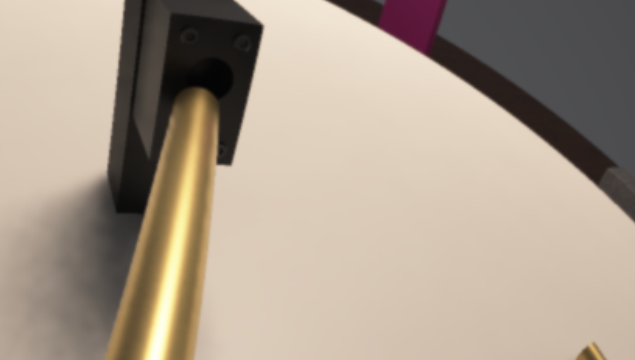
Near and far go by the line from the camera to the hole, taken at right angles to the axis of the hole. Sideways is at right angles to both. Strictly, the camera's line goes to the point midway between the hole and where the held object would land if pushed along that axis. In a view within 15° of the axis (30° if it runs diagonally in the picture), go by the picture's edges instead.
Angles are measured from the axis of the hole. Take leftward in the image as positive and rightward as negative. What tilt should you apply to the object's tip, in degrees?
12.9°

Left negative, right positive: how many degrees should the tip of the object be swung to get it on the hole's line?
-12.9°

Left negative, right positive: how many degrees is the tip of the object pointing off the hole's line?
12.9°

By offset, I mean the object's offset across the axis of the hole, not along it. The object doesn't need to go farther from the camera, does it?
No, it doesn't.

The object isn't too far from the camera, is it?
Yes, it is.

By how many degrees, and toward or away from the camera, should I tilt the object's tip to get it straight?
13.0 degrees, toward the camera.

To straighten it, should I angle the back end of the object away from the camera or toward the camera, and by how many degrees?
Away from the camera, 13.0 degrees

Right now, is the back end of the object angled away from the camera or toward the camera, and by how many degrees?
Toward the camera, 13.0 degrees

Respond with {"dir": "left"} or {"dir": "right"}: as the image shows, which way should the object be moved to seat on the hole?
{"dir": "right"}

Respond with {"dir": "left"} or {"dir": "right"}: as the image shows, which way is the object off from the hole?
{"dir": "left"}
